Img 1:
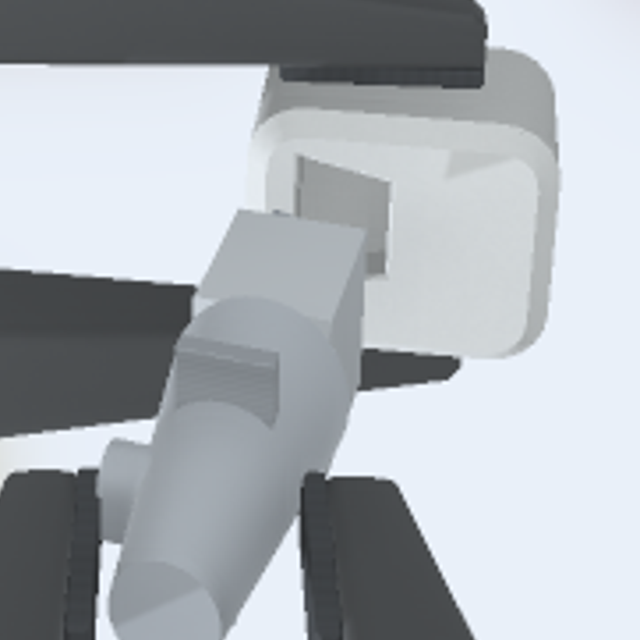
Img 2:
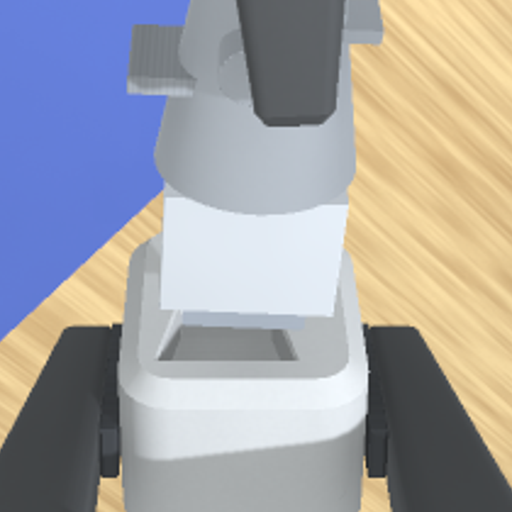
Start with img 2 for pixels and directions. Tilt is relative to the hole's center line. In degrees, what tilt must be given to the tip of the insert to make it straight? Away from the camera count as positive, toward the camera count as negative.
-8°

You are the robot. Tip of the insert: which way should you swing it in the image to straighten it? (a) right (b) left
a

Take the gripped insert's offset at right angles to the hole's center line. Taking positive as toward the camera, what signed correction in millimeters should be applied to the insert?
-2.7 mm

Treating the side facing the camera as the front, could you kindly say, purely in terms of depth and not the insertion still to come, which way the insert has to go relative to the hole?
Toward the back

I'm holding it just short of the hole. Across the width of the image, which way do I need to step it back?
To the left.

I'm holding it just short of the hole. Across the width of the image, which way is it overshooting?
To the right.

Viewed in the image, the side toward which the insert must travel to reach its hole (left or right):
Left
